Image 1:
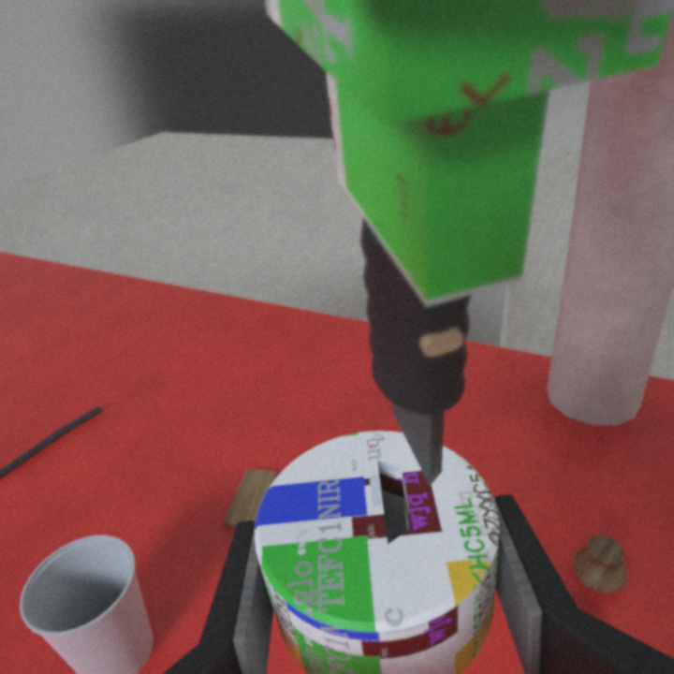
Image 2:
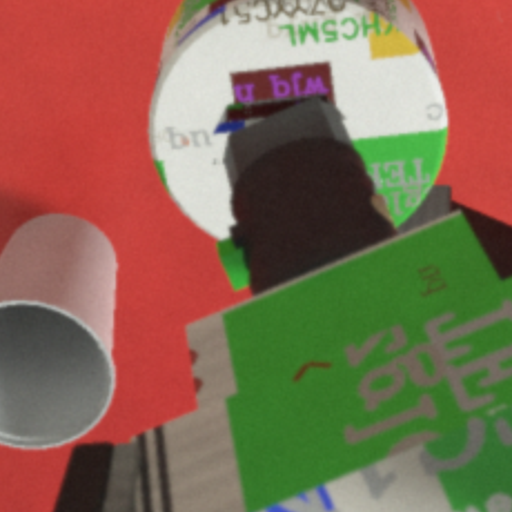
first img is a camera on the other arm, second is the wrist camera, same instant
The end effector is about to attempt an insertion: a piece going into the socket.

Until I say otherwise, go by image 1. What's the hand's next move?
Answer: Swing the piece's rear end 9° to the far side, pivoting on its tip. Turn it 14° clockwise, as seen from its rear end. Shift the piece 5 mm left. Then push it straight in.
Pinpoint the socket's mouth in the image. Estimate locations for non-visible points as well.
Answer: (394, 497)
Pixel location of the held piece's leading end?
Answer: (418, 446)
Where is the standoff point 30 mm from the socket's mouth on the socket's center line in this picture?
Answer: (383, 368)
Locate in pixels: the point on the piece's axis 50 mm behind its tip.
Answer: (414, 181)
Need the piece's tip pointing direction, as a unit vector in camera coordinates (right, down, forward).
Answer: [0.10, 0.75, 0.66]
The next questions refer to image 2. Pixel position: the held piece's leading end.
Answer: (275, 123)
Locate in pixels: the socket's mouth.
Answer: (277, 112)
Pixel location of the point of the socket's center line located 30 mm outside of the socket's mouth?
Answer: (275, 220)
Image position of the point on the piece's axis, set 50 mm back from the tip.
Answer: (349, 335)
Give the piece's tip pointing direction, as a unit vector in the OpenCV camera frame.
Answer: [-0.13, -0.35, 0.93]
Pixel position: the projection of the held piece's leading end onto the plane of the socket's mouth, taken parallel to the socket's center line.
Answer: (276, 83)
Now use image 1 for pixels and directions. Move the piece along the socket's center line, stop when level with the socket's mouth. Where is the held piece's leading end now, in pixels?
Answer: (420, 496)
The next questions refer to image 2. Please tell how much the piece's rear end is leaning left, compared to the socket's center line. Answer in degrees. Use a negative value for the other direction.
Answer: -9
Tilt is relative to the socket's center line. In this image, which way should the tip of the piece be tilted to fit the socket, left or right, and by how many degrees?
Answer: Right, 9 degrees
